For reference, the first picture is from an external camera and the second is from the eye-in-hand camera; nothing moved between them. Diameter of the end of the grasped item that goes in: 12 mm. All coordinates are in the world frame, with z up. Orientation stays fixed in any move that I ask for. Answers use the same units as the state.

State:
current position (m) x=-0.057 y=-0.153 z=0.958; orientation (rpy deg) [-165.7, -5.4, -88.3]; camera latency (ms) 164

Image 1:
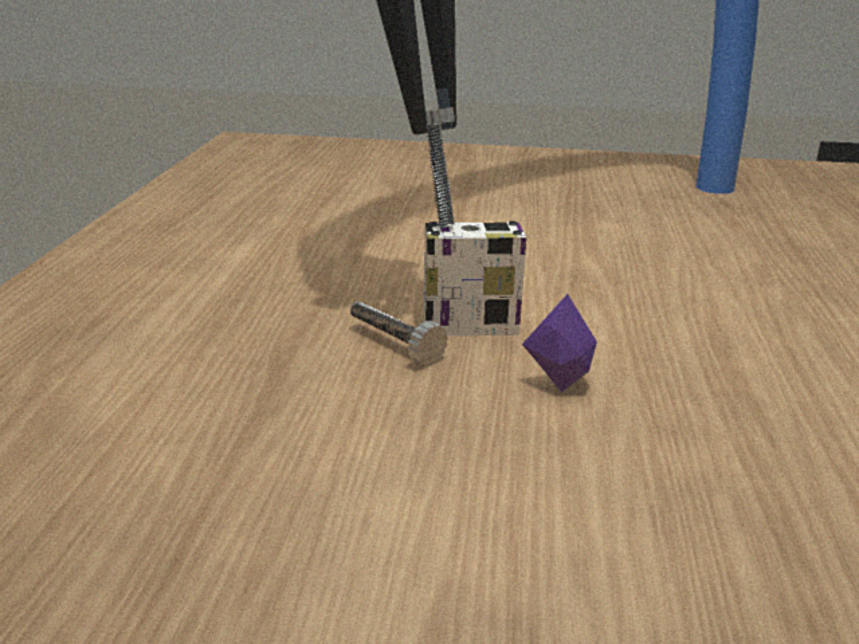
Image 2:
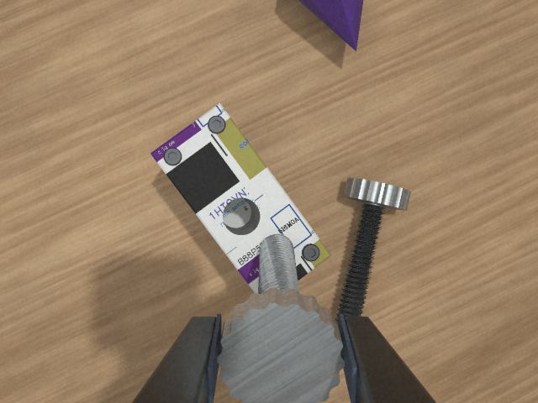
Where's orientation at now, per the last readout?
[-165.7, -5.4, -88.3]
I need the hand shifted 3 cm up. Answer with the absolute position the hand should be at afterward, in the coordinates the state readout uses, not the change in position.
x=-0.057 y=-0.153 z=0.988
